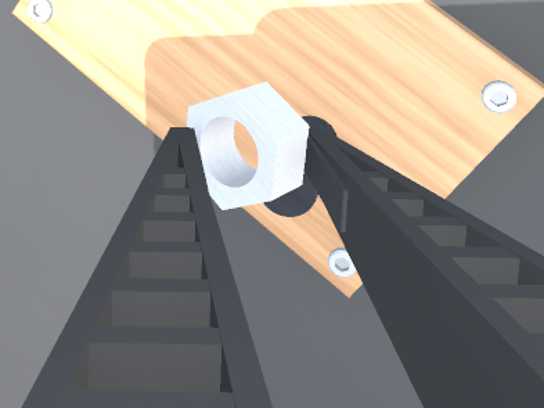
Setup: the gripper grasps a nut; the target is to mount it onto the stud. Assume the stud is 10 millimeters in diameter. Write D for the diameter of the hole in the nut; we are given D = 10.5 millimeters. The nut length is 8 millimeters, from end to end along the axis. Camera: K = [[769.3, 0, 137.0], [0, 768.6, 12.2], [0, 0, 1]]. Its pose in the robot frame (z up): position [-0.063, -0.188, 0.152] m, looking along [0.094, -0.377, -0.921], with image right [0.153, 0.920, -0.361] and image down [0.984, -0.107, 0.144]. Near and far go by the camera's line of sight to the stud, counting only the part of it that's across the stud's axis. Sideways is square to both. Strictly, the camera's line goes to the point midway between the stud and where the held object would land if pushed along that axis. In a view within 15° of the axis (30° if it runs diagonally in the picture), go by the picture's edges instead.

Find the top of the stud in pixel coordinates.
(286, 189)
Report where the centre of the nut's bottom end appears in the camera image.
(261, 138)
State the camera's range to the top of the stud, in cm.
12.8 cm
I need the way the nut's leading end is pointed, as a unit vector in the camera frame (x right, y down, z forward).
[0.68, -0.11, 0.72]
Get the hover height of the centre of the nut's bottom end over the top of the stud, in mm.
4.7 mm
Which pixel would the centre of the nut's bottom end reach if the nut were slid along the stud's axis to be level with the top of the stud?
(267, 129)
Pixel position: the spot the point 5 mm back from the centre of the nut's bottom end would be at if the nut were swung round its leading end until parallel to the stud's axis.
(254, 148)
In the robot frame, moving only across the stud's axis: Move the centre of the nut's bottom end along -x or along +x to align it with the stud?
+x
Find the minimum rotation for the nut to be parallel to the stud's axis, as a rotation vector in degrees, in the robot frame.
[-22, 4, 0]
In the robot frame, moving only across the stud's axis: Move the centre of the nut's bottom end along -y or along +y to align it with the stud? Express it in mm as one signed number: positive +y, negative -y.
1.6
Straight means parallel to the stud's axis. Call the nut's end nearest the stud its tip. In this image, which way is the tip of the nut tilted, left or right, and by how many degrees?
Right, 19.4 degrees
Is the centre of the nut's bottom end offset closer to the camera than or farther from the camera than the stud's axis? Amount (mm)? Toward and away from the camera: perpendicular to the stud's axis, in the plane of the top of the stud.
closer, 6.9 mm
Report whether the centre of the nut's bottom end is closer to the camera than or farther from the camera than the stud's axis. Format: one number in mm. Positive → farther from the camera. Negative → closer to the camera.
-6.9
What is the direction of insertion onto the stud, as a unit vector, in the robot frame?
[0.00, 0.00, -1.00]
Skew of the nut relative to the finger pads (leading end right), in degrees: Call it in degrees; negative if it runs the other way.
42.9
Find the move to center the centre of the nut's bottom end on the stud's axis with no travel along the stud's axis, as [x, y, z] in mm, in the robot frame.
[9.8, 1.6, 0.0]
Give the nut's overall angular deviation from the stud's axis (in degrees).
21.9°
